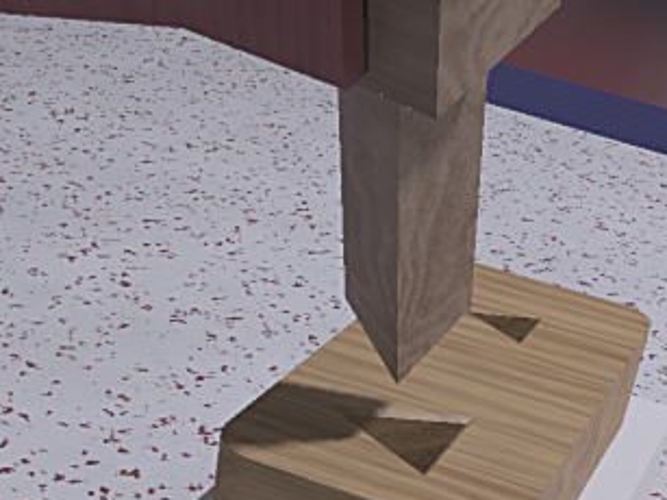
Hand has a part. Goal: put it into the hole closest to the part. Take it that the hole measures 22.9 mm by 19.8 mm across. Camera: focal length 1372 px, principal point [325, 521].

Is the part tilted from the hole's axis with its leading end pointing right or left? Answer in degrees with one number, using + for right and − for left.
6.6
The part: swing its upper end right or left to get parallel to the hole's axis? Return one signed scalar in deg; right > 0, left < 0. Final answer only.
6.6
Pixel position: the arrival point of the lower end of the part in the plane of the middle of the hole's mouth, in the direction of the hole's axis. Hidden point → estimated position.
[388, 417]
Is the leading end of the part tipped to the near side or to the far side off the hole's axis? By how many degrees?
24.9° to the far side
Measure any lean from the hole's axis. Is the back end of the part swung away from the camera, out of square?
No
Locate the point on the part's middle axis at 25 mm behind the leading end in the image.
[405, 215]
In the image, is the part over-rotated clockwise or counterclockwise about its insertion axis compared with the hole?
clockwise
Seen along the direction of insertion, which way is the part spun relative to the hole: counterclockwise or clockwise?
It's spun clockwise.
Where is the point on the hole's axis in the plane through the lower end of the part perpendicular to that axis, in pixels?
[426, 345]
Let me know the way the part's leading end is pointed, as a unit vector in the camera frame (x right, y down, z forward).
[0.04, 0.58, 0.81]
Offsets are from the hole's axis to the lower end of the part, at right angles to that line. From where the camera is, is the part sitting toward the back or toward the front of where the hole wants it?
back
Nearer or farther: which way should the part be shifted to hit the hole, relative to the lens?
Nearer
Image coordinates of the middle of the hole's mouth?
[409, 431]
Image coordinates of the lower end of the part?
[404, 332]
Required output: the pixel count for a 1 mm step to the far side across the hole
2.6
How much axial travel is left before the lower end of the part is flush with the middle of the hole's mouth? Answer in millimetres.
15.7 mm
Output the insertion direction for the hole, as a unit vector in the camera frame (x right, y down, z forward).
[-0.14, 0.85, 0.51]
